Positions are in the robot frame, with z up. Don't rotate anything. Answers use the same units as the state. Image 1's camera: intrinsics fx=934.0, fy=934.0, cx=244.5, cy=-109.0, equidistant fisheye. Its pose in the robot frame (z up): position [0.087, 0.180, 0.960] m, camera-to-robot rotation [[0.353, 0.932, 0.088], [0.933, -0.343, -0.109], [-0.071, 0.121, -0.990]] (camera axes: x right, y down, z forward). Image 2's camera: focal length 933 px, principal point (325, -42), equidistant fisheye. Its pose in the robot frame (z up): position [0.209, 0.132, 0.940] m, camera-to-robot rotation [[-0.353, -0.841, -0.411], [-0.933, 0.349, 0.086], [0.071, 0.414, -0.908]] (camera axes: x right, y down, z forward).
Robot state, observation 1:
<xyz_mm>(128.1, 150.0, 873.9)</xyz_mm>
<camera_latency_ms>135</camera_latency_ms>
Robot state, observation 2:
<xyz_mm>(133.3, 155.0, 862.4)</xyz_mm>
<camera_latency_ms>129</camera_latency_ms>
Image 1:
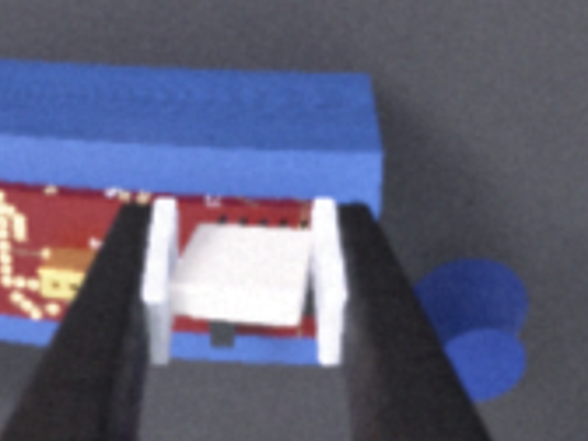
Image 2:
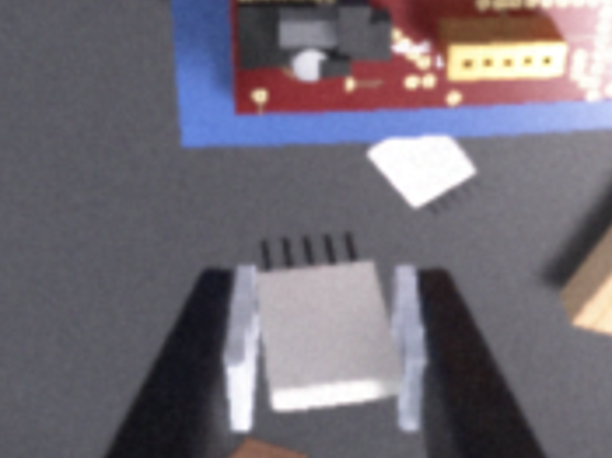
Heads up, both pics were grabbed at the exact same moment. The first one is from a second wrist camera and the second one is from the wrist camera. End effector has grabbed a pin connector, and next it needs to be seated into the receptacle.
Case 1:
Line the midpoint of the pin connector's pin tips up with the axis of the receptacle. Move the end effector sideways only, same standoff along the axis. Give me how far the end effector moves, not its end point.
(7.7, -30.4, 0.0)
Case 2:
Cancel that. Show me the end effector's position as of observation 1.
(128.1, 150.0, 873.9)
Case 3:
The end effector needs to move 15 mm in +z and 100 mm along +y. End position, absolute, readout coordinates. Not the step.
(133.3, 255.0, 877.4)
